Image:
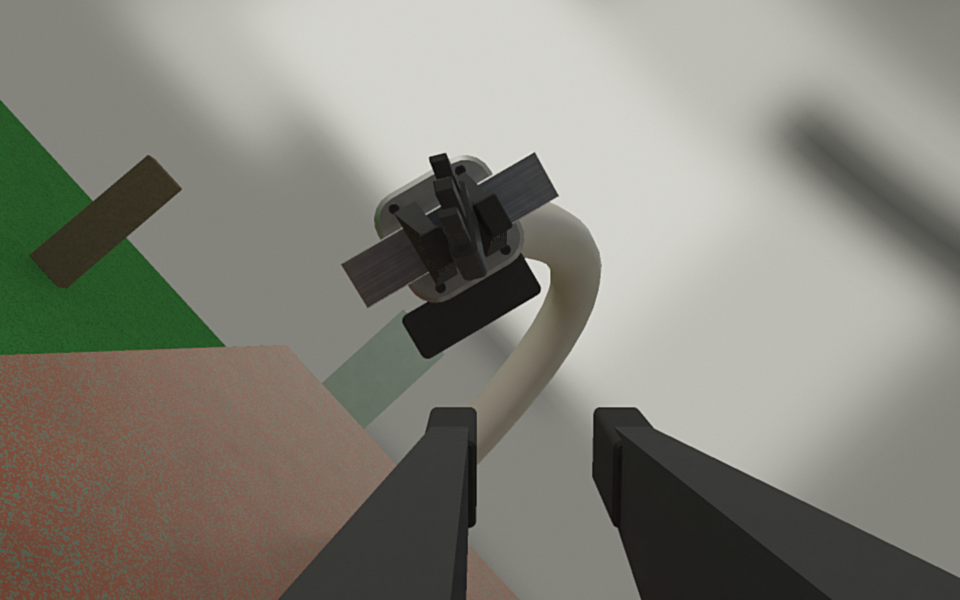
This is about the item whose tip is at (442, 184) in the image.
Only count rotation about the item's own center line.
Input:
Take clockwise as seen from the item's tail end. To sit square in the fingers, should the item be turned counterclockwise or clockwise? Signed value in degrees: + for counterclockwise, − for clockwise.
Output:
-19
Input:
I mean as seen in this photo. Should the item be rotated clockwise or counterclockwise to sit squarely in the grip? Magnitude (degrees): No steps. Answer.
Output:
Counterclockwise, 19°
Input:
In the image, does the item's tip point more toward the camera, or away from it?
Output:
Toward
